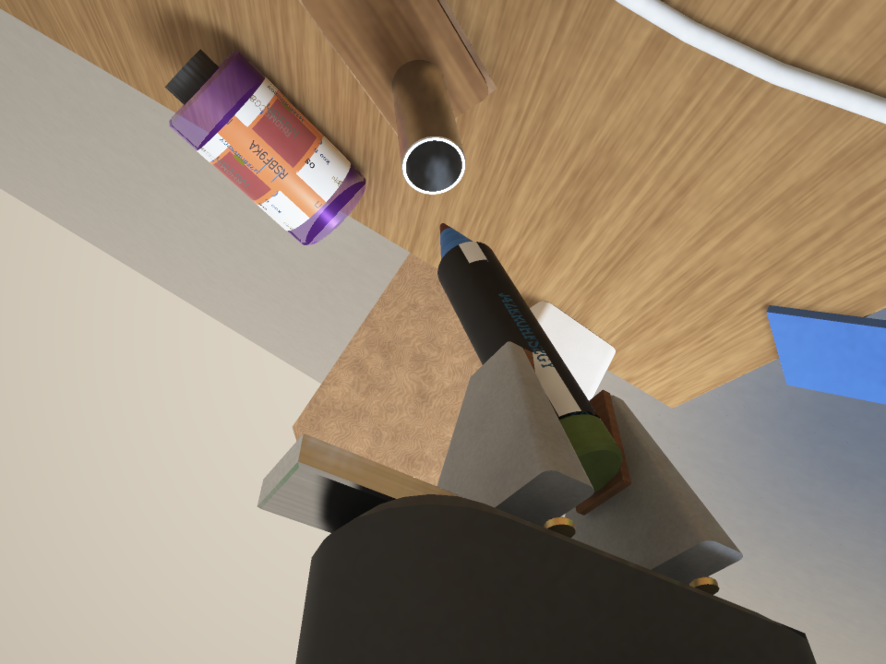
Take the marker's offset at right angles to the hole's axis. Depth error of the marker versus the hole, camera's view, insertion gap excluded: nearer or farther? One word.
farther
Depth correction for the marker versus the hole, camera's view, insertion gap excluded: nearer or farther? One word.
nearer
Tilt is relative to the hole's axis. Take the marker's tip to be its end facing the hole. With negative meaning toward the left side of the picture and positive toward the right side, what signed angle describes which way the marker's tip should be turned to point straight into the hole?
+11.4°
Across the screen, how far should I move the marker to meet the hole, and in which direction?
0.8 mm to the right
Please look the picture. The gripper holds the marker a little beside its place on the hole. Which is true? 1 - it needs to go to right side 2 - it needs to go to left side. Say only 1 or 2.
1
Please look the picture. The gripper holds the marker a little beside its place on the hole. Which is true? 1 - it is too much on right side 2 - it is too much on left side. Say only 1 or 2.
2
